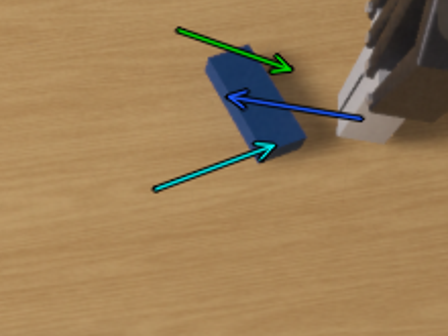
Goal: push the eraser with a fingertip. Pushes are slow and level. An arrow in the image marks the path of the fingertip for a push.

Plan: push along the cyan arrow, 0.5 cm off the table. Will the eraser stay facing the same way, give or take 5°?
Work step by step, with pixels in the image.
The push goes from (155, 189) to (273, 145).
In the image, it goes mostly right.
The center of mass is at (253, 102).
The push's line passes below the center of mass.
Pushing right, below the center of mass, turns it counterclockwise.
Answer: No
